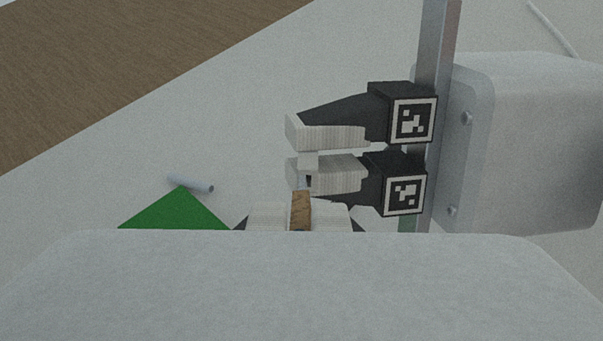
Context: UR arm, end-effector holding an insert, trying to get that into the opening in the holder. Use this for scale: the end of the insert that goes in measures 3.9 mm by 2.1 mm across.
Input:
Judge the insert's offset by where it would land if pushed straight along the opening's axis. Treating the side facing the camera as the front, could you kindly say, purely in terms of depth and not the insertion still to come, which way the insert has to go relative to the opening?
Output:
Toward the back
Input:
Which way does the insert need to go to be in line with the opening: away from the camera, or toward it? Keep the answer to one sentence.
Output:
It needs to go away from the camera.
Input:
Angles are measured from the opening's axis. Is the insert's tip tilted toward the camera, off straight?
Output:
Yes.
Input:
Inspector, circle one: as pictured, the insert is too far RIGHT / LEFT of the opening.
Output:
Left
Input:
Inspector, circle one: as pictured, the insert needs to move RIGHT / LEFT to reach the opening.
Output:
Right
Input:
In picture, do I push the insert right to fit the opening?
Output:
Yes
